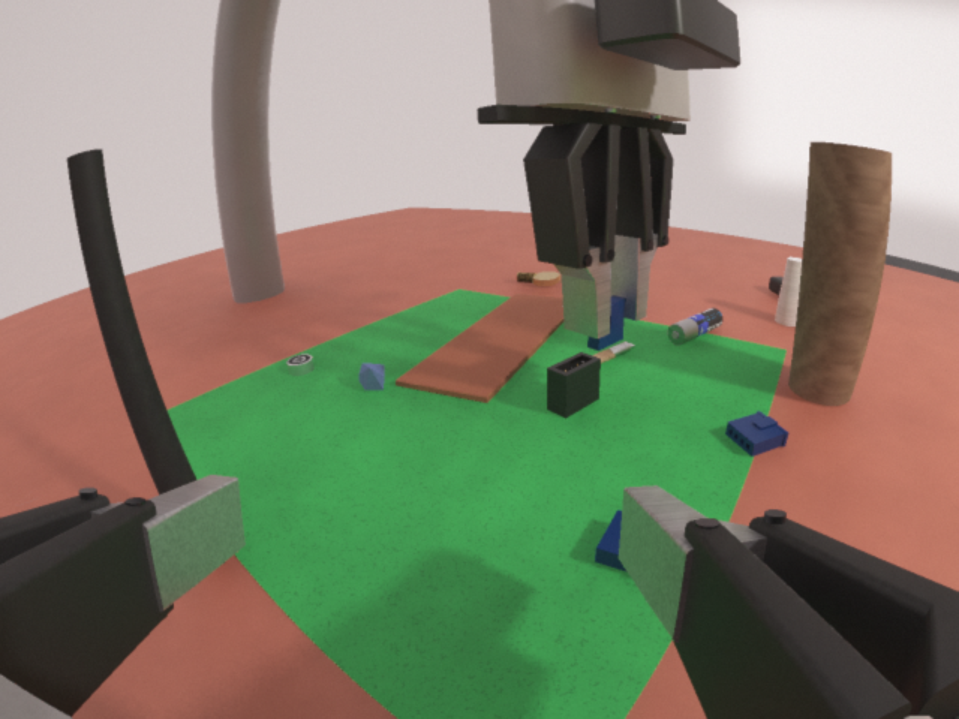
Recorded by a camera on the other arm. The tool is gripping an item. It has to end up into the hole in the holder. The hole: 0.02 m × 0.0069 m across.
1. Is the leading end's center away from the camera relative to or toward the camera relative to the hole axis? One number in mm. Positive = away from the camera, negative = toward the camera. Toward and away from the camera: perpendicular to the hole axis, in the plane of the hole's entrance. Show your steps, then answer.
Leading end at (605, 343), hole at (574, 363)
Gap along the axis ≈ 7.3 mm
Pushed straight in, it lands at (605, 357)
Its miss has a component of 6.5 px away from the camera
Scale that way ≈ 0.86 px/mm
Offset = 6.5 / 0.86 = 7.6 mm
Final answer: +7.6
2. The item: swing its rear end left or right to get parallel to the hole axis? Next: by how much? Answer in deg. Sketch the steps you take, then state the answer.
Leading end at (605, 343)
10 mm back along its center line: (606, 324)
If it were straight, that would be at (606, 324)
The difference has a component of 0.1 px right
At about 2.09 px/mm, that's 0.1 / 2.09 = 0.0 mm
Its rear end leans asin(0.0 / 10) = 0° that way
Final answer: 0 degrees
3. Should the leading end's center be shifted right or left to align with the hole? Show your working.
Leading end at (605, 343), hole at (574, 363)
Gap along the axis ≈ 7.3 mm
Pushed straight in, it lands at (605, 357)
Its miss has a component of 30.8 px right
Scale that way ≈ 2.06 px/mm
Offset = 30.8 / 2.06 = 15.0 mm
Final answer: left
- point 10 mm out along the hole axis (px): (574, 343)
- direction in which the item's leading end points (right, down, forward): [0.06, 0.92, 0.39]
